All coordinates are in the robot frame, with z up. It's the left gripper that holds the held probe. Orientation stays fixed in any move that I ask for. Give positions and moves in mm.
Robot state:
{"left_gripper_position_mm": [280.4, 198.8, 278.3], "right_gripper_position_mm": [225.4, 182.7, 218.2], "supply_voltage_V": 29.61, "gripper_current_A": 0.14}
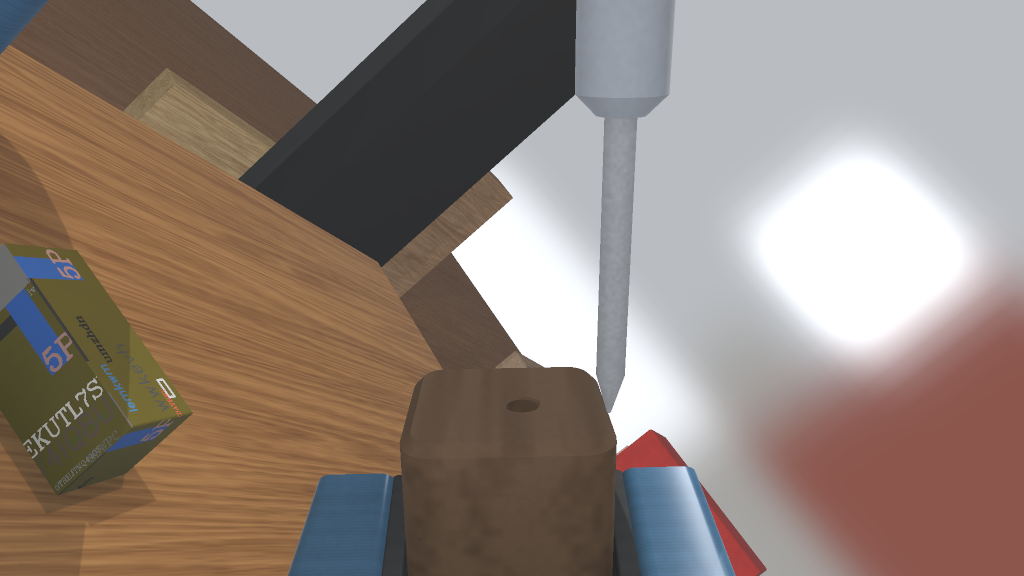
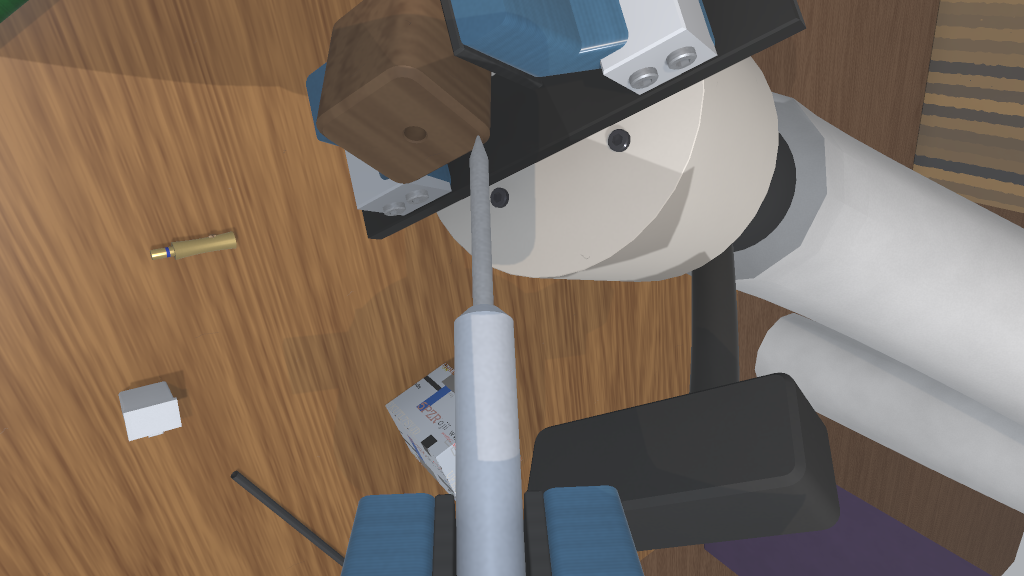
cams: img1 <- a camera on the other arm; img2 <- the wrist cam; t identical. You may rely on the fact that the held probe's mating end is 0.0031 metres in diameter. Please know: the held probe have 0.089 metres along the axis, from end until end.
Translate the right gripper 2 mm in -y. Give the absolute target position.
[225.4, 180.7, 218.2]
